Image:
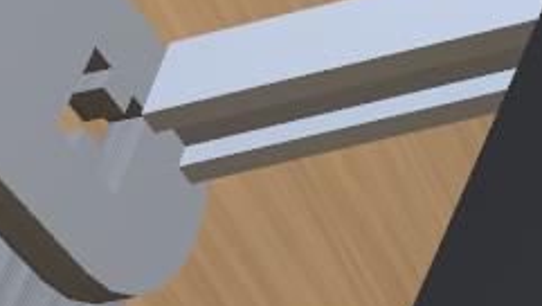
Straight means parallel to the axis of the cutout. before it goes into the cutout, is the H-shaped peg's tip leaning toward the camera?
yes
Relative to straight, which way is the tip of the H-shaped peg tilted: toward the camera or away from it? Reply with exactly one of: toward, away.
toward
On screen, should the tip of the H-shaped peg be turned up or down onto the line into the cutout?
up
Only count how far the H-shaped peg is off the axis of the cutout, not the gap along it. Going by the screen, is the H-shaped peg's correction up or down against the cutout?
The correction is up on the screen.
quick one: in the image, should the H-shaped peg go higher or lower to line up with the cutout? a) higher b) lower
a
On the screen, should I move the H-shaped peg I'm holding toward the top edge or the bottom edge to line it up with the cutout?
top
